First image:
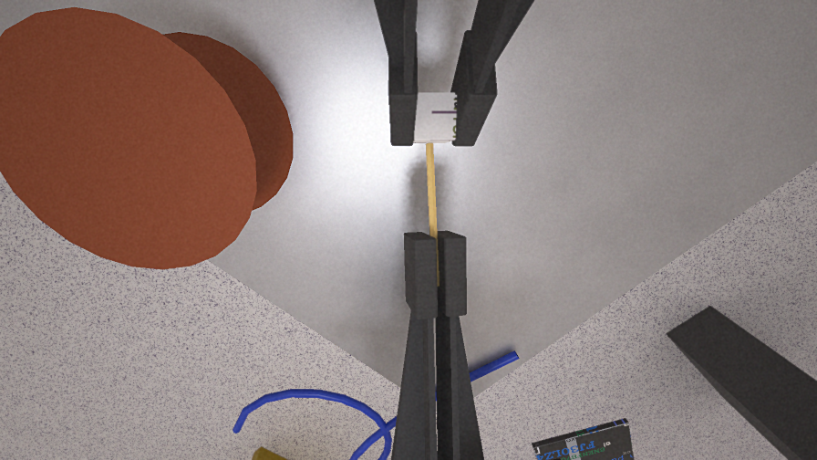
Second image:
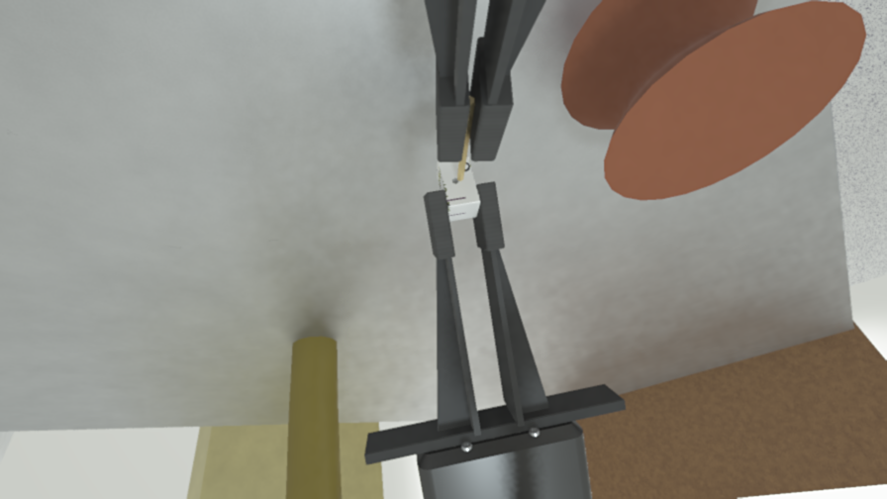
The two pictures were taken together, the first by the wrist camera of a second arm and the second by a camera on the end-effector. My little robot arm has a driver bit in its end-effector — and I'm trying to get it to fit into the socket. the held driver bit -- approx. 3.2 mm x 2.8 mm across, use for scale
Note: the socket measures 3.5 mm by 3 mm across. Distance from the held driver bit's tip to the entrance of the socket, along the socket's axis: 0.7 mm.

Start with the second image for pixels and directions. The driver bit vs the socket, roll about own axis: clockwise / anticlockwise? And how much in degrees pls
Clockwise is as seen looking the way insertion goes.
Can't tell exactly from this view: probably between 28 degrees clockwise and 11 degrees anticlockwise. I'd look again from closer, or from another side.

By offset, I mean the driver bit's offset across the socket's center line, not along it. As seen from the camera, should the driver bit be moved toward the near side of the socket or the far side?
near

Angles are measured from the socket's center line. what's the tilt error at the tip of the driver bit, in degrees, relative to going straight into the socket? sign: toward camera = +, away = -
-8°

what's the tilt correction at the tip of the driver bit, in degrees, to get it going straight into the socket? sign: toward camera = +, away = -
+8°

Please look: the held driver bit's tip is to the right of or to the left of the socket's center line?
right
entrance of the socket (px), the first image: (435, 141)
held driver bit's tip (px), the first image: (429, 143)
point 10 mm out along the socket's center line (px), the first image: (434, 167)
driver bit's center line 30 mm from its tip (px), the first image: (432, 218)
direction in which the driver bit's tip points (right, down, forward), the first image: [-0.05, -1.00, -0.08]
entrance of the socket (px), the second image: (455, 180)
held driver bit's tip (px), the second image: (460, 178)
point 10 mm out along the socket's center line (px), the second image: (456, 168)
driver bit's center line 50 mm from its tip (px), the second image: (468, 115)
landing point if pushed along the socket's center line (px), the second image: (460, 179)
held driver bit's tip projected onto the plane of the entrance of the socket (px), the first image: (429, 141)

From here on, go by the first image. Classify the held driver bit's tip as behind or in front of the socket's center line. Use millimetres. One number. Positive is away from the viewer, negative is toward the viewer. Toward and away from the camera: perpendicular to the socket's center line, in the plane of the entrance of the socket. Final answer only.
0.2

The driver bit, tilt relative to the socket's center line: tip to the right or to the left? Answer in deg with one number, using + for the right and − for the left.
-4

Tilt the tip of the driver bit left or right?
Right
